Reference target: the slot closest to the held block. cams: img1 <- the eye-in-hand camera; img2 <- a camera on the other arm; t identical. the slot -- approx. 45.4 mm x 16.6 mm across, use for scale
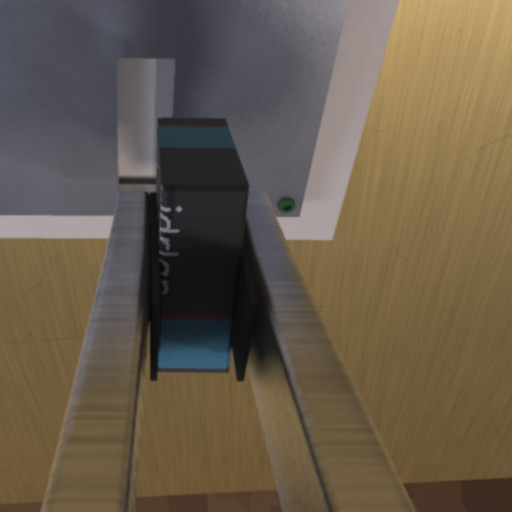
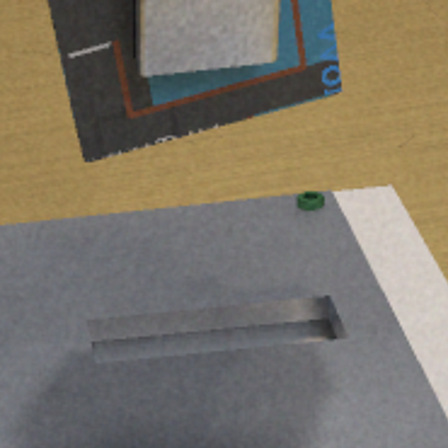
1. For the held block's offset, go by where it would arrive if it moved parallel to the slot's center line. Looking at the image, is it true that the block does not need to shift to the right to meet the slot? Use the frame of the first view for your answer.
Yes
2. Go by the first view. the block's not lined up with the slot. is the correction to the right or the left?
to the left
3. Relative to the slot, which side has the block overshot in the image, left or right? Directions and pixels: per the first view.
Right
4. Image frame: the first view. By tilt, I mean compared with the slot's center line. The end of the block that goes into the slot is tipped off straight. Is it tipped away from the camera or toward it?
away
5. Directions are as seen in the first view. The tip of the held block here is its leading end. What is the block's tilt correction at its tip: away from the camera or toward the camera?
The tip needs 10° toward the camera.
